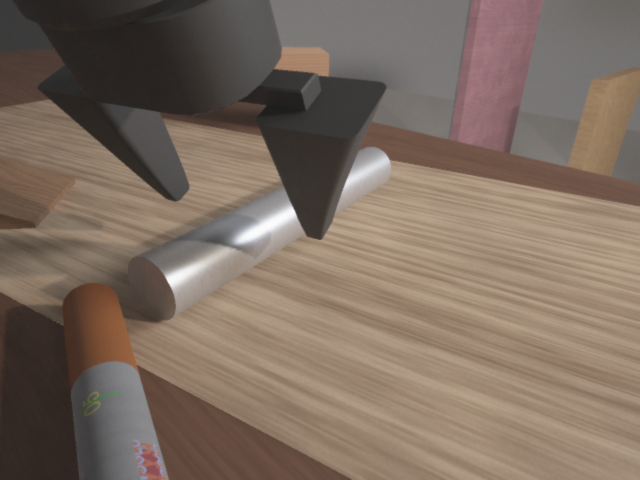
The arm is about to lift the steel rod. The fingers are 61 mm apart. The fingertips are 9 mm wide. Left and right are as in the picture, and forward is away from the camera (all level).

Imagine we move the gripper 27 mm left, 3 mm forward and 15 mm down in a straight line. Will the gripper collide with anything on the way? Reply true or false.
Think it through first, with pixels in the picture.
Path of the gripper's tip: (243, 210) to (181, 239)
Height above the table: 23 mm to 8 mm
After 23 mm, a finger hits the steel rod at (262, 245).
Answer: true
